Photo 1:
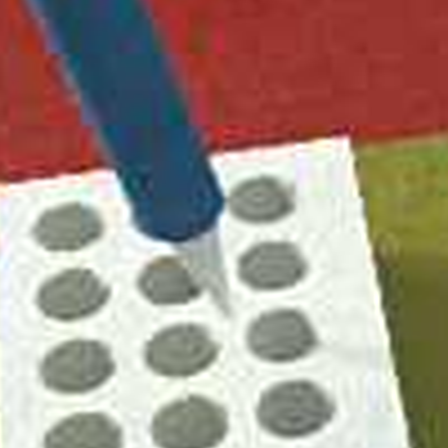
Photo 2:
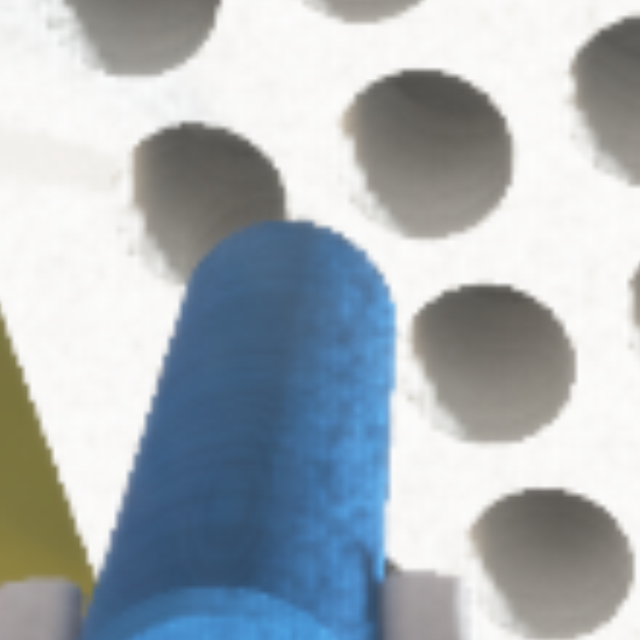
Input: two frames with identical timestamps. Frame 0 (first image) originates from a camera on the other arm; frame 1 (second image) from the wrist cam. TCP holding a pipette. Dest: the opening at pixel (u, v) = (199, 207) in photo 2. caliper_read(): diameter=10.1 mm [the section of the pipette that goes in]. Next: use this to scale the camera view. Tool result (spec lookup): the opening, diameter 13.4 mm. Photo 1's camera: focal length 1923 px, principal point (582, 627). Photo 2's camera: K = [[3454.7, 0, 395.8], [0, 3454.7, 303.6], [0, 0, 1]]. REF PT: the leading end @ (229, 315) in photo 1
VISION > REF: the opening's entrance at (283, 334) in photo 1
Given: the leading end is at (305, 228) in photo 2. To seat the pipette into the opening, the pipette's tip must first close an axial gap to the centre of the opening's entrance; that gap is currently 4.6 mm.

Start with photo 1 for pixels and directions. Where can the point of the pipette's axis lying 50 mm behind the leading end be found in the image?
(136, 110)
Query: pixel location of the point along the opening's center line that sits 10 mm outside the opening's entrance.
(275, 291)
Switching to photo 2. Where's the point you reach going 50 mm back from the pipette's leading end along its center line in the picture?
(271, 420)
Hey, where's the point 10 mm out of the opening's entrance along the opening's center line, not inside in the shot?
(178, 259)
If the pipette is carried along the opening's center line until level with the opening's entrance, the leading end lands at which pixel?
(312, 205)
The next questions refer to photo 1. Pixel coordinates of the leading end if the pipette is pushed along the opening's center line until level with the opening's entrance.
(234, 334)
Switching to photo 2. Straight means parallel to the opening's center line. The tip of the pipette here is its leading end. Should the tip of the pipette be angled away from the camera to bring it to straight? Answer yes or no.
no
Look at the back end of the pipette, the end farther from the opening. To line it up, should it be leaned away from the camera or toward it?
Away
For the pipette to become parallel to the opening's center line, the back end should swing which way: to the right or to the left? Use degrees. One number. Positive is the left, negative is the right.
+1.5
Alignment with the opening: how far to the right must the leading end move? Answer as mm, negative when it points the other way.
-7.8
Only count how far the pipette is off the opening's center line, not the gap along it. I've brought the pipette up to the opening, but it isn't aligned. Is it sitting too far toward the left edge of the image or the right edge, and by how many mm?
The right edge, 7.8 mm
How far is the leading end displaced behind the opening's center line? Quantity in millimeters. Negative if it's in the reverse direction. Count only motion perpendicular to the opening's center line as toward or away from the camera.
-3.4
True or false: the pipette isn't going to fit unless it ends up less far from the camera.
False
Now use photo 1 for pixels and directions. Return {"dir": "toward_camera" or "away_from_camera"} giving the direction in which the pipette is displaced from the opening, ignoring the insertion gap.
{"dir": "away_from_camera"}
